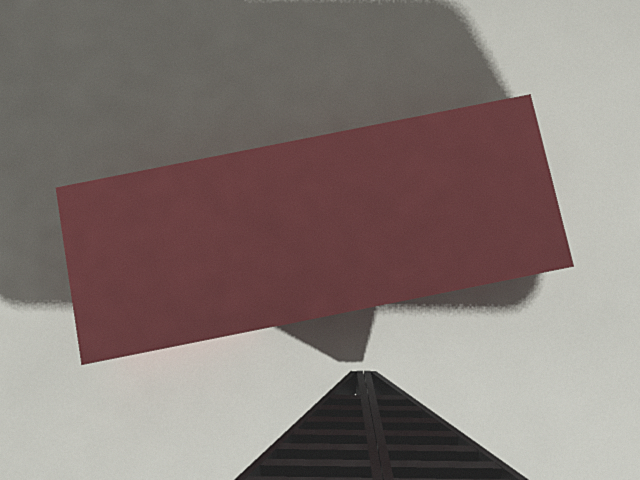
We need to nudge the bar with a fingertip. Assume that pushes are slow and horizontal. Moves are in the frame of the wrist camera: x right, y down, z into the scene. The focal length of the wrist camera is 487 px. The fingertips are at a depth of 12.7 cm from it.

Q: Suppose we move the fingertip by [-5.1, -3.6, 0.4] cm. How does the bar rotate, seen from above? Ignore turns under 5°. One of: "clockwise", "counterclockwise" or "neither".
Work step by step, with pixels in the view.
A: The push goes from [363, 381] to [173, 244].
In the view, it goes mostly left.
The center of mass is at [312, 231].
The push's line passes below the center of mass.
Pushing left, below the center of mass, turns it clockwise.
Answer: clockwise
